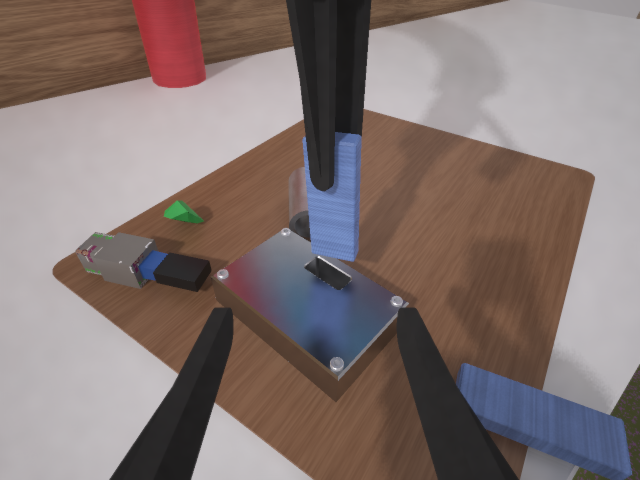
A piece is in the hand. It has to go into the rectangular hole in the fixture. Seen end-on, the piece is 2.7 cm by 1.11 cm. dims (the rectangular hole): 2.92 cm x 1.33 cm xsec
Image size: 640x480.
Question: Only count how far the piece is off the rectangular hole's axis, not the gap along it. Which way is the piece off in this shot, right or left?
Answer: It's off to the right.
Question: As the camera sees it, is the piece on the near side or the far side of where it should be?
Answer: the far side
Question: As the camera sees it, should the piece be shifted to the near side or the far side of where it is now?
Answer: the near side
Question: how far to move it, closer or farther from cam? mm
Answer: closer, 5 mm
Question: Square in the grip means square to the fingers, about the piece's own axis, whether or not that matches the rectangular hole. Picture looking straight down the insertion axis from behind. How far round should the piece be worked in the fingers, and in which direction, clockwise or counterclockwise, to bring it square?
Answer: 22° clockwise
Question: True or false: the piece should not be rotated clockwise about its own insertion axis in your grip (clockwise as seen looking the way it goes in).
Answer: False
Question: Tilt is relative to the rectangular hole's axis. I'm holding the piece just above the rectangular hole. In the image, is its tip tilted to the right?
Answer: Yes
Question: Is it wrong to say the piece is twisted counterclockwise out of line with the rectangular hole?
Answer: No
